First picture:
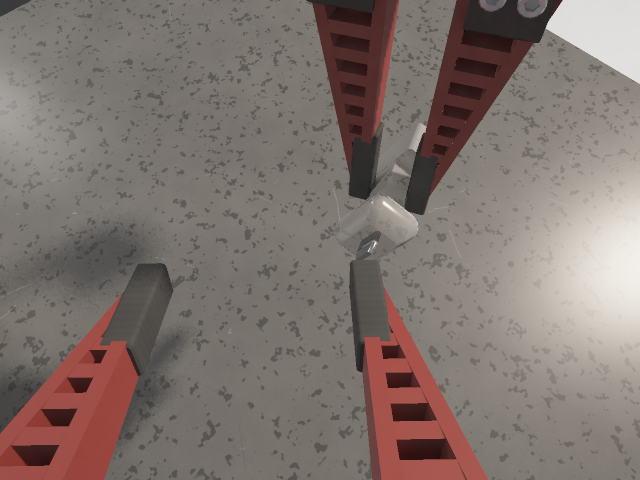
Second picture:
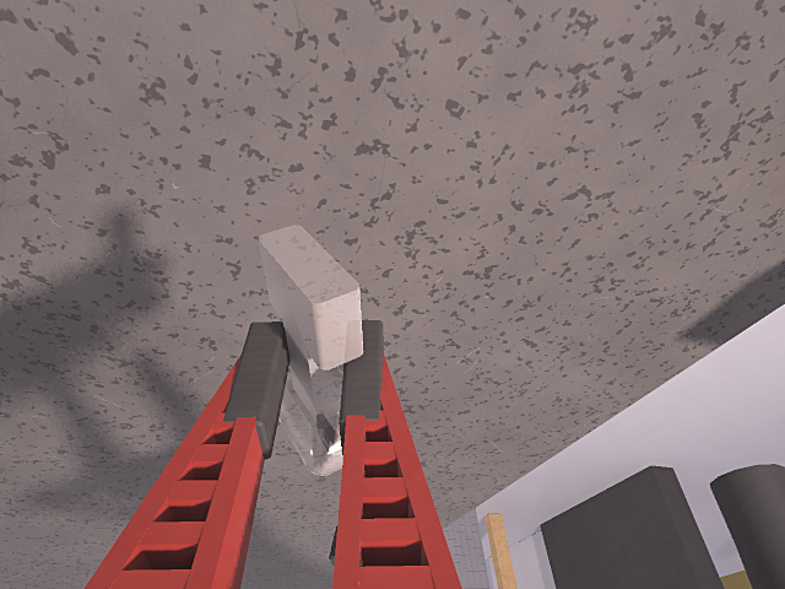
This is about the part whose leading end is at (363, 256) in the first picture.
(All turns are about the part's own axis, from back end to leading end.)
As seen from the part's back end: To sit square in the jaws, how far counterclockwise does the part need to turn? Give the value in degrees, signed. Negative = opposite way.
-32
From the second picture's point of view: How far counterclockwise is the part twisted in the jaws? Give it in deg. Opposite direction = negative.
+32
